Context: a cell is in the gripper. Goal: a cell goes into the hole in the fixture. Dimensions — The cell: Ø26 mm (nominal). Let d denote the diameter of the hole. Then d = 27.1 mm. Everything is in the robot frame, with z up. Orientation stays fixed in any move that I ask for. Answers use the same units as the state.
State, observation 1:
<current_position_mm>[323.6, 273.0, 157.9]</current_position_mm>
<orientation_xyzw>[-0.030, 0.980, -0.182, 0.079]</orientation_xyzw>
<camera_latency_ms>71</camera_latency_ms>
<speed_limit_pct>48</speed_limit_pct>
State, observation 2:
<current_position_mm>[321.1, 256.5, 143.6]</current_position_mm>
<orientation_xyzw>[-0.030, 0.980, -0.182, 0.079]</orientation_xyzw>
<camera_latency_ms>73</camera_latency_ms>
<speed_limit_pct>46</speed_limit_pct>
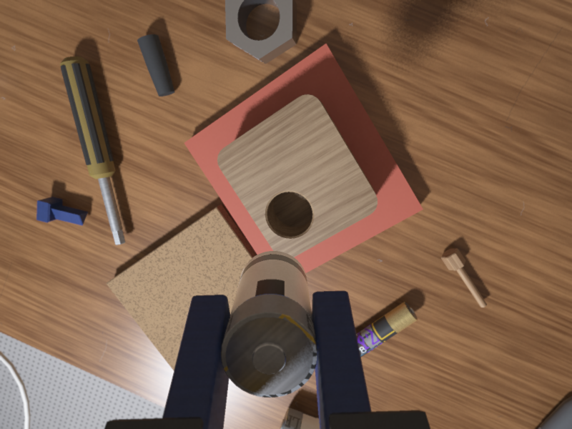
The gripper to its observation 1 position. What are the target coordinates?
[323.6, 273.0, 157.9]
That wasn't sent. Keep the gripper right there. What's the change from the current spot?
[0.0, 0.0, 0.0]
